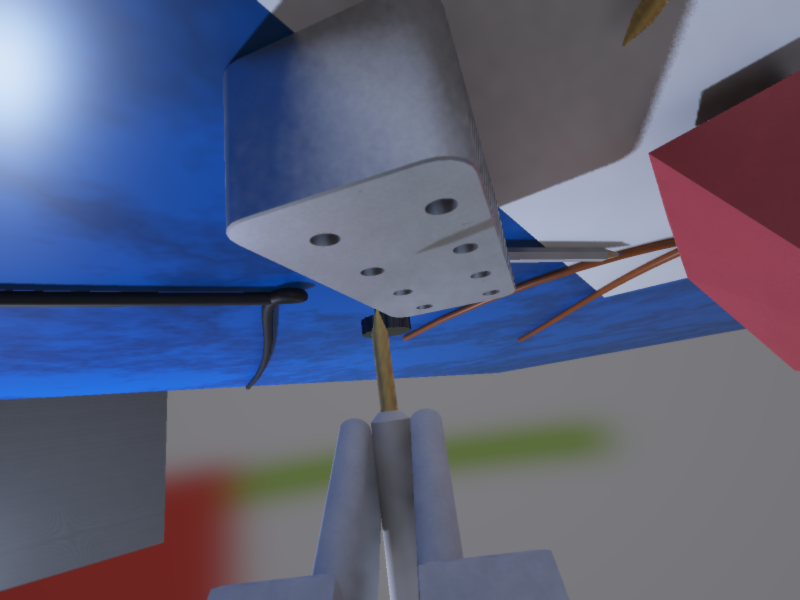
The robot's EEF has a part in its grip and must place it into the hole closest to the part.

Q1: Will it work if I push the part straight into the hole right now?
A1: Yes. It's lined up and straight, so slide it straight in.
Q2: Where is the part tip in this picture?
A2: (376, 309)
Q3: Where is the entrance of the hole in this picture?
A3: (372, 271)
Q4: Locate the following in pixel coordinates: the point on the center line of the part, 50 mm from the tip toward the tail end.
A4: (405, 544)
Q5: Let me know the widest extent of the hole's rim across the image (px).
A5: 24 px
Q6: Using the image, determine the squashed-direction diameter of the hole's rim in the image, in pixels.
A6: 8 px
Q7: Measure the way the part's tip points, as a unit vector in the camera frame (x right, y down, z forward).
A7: [-0.13, -0.95, 0.27]
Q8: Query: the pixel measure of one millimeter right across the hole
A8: 4.0
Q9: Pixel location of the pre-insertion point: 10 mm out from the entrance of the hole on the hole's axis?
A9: (377, 310)
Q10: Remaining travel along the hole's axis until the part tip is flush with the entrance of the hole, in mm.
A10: 9.9 mm
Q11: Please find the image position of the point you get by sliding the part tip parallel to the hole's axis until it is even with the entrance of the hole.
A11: (372, 271)
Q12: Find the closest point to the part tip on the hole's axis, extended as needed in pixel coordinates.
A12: (377, 310)
